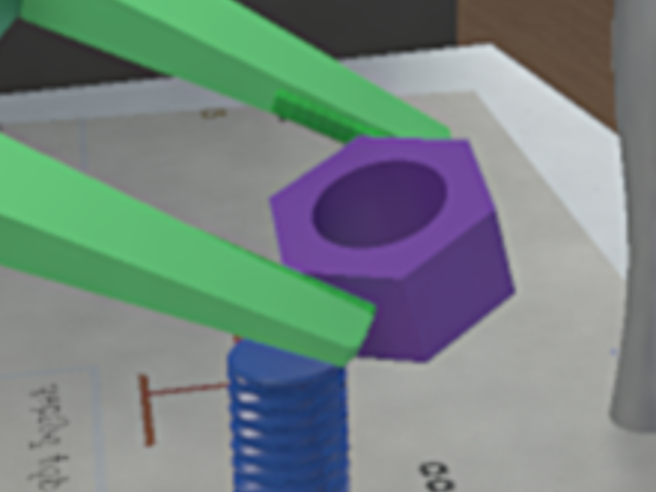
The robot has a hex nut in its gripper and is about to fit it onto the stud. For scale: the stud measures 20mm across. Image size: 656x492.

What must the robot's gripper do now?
Tilt the hex nut's back end 12° right and 16° away from the camera, pivoting on its bottom. Move the hex nut 1.86 cm left and 0.62 cm away from the camera. Then push it straight on.
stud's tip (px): [286, 352]
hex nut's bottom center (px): [403, 287]
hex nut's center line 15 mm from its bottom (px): [382, 213]
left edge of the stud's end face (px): [229, 354]
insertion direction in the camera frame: [0.00, 0.95, 0.33]
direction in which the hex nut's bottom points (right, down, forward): [0.19, 0.80, 0.57]
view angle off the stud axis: 63°
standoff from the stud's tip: 1.35 cm
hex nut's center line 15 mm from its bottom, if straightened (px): [402, 197]
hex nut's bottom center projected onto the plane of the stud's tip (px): [404, 365]
